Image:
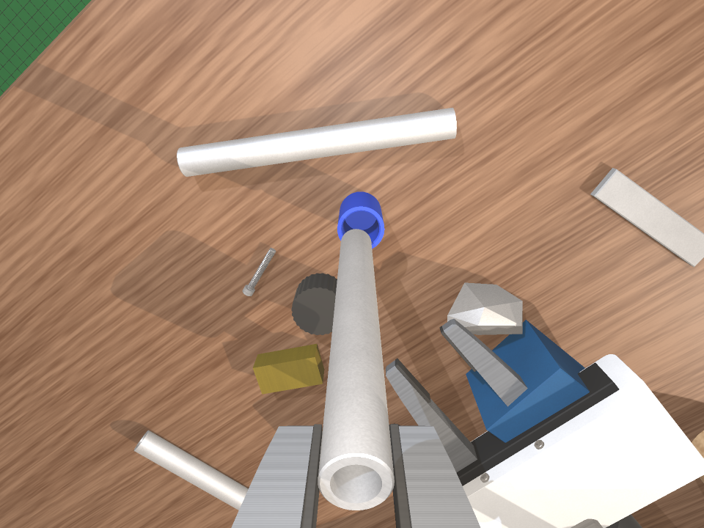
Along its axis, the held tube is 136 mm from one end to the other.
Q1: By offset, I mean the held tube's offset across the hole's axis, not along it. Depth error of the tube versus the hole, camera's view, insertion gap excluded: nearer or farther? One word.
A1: farther
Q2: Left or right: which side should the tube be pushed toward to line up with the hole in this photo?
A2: right
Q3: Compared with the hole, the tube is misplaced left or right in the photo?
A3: Left
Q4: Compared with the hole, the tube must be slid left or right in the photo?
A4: Right
